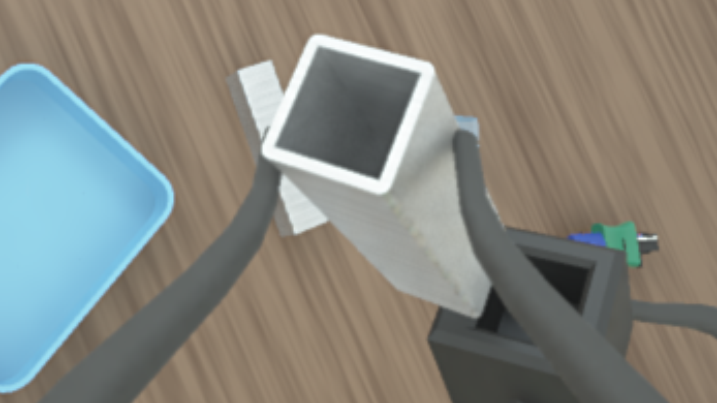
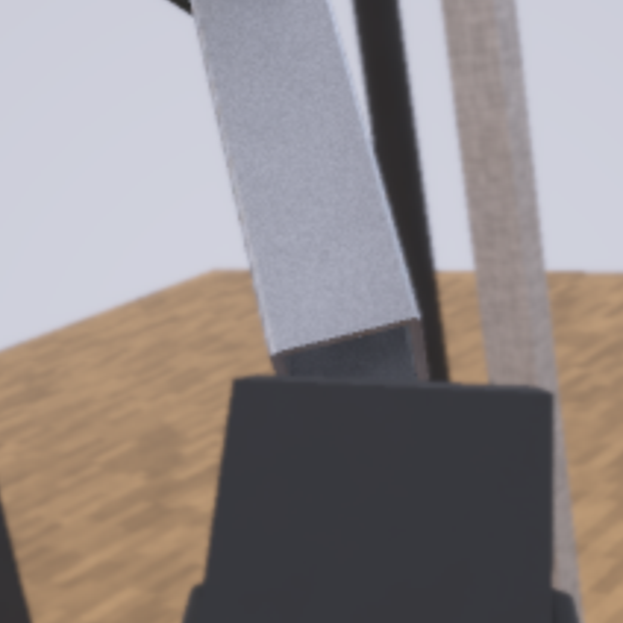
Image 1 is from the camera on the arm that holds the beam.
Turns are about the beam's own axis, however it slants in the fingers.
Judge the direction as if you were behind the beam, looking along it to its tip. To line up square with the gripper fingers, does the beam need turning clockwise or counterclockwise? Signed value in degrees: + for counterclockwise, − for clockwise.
20
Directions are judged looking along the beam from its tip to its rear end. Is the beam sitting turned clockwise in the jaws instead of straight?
no
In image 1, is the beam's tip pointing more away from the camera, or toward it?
away
